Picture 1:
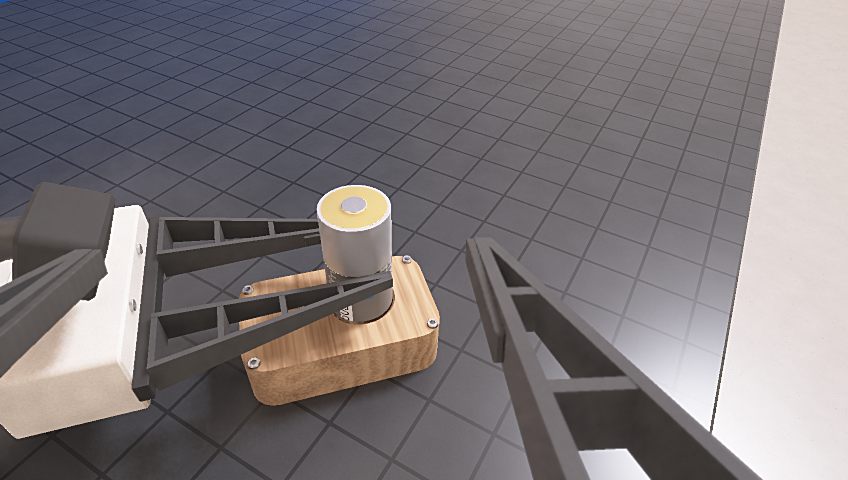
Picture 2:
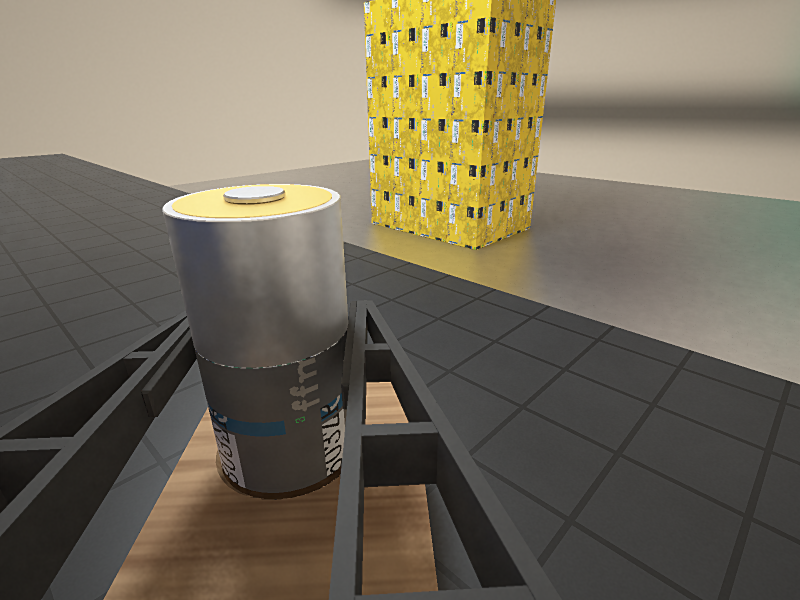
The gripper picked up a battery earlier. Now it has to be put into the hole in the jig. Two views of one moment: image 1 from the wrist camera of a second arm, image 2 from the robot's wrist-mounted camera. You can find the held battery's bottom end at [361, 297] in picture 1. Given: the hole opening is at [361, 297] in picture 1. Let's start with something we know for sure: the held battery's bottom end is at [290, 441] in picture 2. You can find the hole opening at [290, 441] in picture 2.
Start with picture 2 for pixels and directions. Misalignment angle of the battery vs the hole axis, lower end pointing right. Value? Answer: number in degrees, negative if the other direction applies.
0
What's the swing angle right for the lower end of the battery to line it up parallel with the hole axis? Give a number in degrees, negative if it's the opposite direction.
0
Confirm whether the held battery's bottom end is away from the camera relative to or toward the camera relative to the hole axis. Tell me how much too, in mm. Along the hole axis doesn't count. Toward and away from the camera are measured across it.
Away, 0.1 mm
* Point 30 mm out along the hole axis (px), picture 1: [358, 256]
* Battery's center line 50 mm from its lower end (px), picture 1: [355, 225]
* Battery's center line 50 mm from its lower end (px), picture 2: [263, 252]
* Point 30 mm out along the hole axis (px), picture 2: [276, 337]
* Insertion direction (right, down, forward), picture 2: [0.01, 0.91, 0.42]
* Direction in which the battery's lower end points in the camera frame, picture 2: [0.01, 0.91, 0.42]
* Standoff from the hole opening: 0.2 mm
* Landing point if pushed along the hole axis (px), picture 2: [290, 441]
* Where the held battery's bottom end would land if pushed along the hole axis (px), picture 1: [361, 297]
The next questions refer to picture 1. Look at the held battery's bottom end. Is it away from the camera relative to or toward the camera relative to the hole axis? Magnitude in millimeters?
Away, 0.2 mm
